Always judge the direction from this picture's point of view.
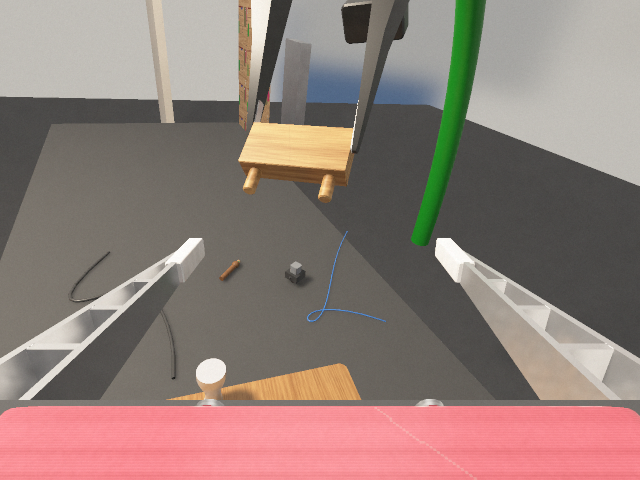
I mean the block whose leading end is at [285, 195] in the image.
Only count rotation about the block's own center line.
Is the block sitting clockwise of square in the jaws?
Yes
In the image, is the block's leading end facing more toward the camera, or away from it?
Toward
